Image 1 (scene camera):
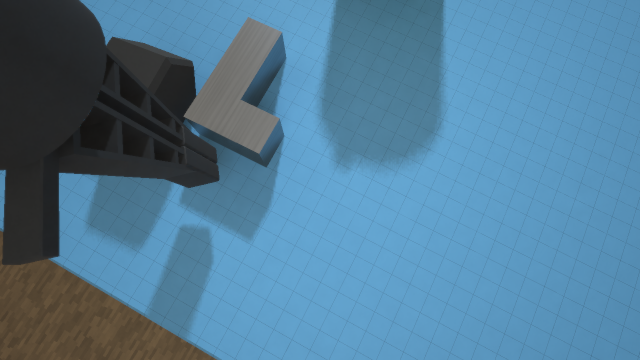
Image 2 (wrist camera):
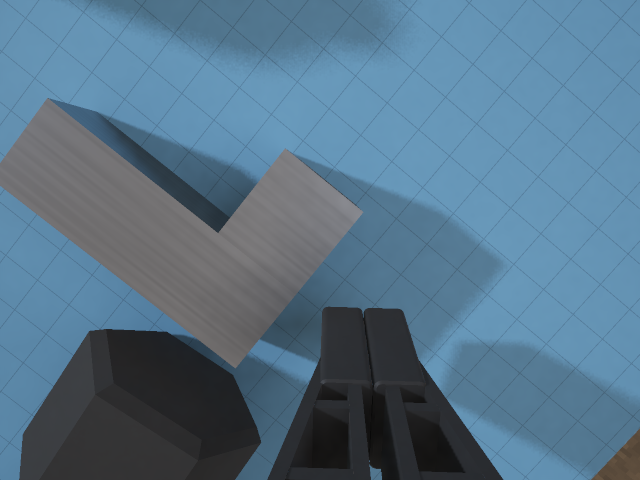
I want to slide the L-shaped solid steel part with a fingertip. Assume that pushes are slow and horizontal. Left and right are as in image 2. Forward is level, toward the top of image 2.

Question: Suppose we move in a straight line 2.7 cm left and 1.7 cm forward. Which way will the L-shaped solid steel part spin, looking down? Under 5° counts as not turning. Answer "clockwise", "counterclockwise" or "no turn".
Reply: no turn
